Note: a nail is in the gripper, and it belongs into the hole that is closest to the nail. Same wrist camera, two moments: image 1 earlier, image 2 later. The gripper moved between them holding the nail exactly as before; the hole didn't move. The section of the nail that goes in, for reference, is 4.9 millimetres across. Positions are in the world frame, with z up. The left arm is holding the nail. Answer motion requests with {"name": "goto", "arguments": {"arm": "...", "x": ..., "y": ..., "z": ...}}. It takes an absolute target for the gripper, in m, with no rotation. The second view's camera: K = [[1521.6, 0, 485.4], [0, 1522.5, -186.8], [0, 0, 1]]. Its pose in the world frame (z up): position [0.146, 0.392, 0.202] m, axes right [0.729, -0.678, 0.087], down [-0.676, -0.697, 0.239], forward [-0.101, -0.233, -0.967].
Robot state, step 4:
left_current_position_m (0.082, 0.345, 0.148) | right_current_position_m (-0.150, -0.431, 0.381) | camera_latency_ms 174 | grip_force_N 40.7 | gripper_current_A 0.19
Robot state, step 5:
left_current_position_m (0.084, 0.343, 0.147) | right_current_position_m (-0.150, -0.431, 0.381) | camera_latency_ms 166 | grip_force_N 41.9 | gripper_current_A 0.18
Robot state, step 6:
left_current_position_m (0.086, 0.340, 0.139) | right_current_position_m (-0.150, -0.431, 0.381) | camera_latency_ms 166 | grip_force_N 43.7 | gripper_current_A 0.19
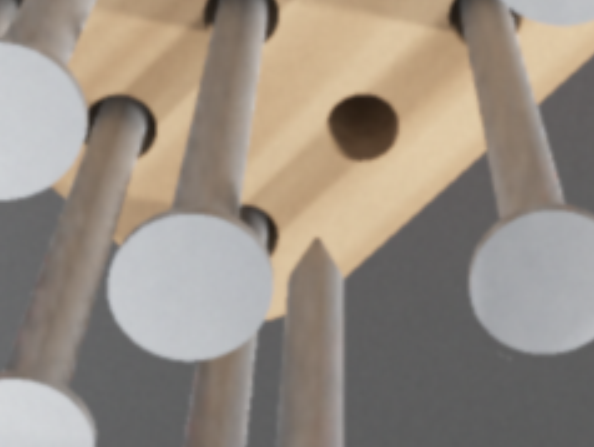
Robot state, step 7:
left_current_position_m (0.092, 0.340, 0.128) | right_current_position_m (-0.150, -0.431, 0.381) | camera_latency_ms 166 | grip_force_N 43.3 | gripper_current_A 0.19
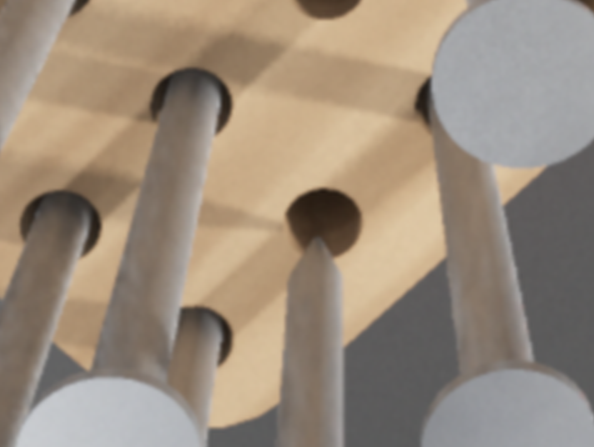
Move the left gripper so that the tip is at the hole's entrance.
{"name": "goto", "arguments": {"arm": "left", "x": 0.093, "y": 0.340, "z": 0.127}}
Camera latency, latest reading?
166 ms
